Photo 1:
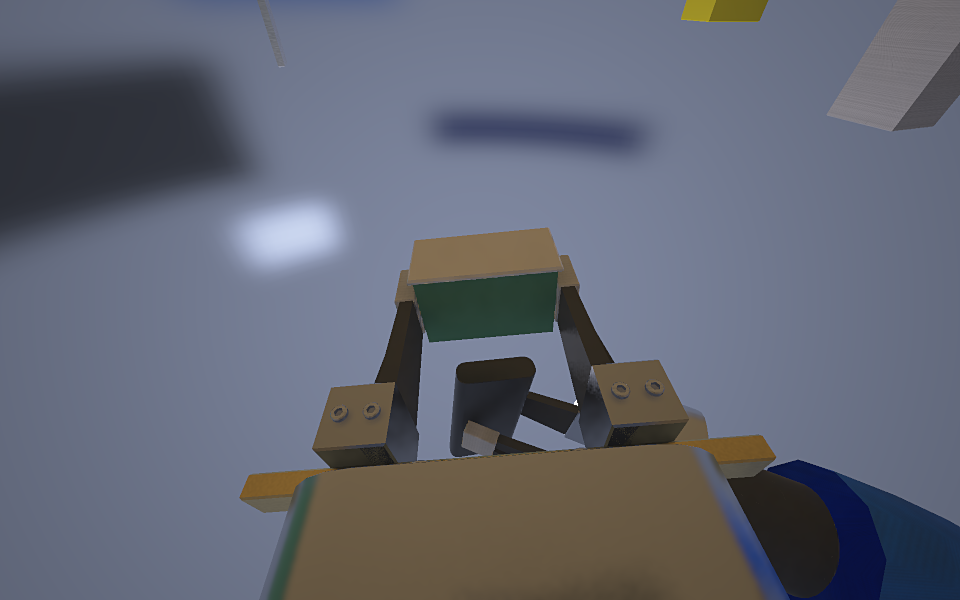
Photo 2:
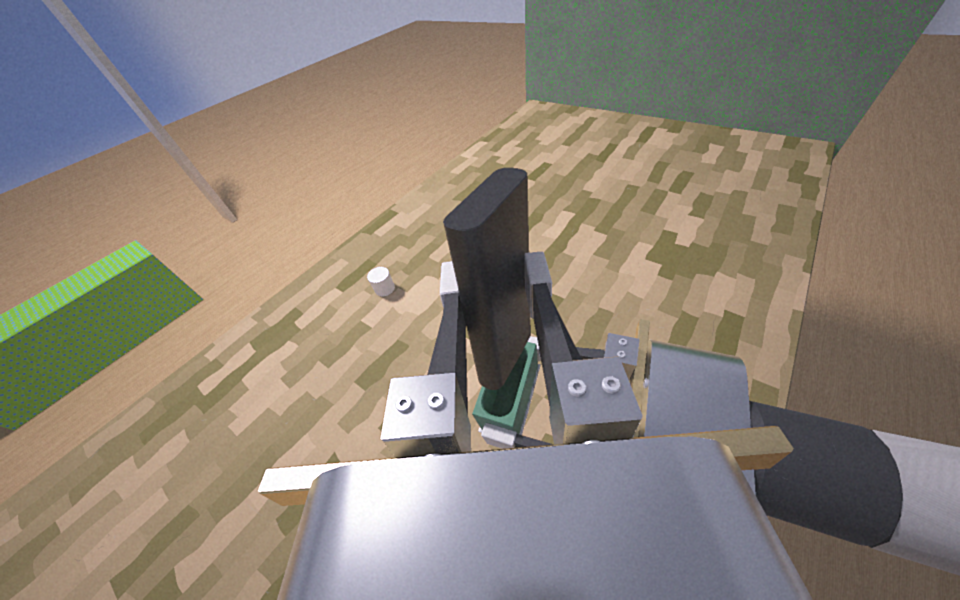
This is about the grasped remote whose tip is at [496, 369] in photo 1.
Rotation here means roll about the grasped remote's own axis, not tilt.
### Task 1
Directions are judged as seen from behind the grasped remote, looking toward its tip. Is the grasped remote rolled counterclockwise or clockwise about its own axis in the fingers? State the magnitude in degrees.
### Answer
32° clockwise

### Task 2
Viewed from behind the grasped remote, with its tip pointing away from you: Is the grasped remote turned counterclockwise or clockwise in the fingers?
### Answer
Clockwise

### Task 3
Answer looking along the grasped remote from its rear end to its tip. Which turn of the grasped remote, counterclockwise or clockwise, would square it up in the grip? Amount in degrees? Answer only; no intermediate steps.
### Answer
32° counterclockwise
